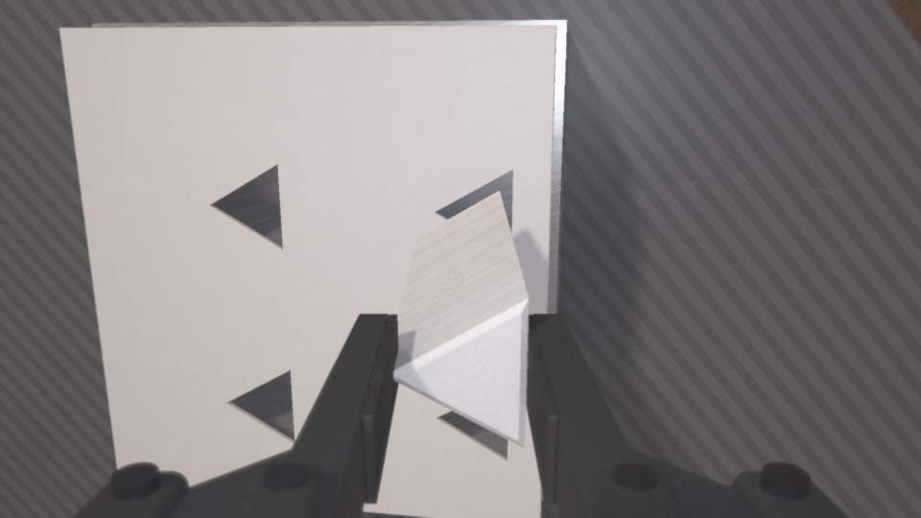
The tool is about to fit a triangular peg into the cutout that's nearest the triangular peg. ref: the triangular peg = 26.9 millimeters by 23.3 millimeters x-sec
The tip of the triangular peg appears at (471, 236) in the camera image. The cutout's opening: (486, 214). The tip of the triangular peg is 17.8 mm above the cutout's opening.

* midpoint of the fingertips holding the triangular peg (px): (460, 347)
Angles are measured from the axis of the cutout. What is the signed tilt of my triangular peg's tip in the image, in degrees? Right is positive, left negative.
-9°
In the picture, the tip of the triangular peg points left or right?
left
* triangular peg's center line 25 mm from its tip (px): (472, 260)
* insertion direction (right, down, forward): [0.15, -0.25, 0.96]
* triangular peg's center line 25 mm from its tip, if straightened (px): (457, 258)
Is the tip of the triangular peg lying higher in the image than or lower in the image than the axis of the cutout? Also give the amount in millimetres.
3.0 mm lower
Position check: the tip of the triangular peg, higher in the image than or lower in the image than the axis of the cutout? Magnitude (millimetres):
3.0 mm lower
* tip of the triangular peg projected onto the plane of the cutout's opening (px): (479, 223)
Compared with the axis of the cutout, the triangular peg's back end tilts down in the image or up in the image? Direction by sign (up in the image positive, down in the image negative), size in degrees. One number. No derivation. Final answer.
-1
